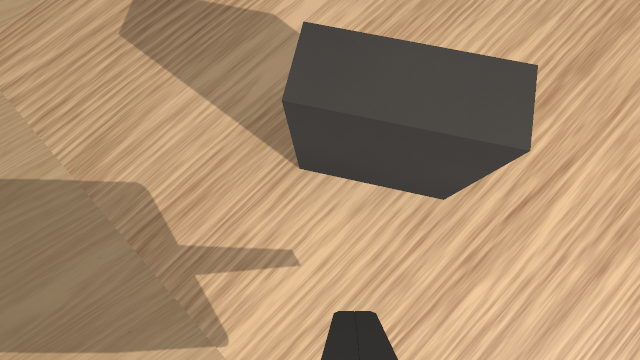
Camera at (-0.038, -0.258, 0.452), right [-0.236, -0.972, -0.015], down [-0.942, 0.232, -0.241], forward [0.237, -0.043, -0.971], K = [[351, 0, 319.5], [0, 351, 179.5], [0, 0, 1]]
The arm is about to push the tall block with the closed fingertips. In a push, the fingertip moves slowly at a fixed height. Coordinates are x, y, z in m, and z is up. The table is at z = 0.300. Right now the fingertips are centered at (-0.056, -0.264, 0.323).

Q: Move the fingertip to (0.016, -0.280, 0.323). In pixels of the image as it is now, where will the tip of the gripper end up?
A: (347, 116)

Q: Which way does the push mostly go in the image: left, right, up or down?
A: up

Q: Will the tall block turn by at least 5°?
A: Yes.
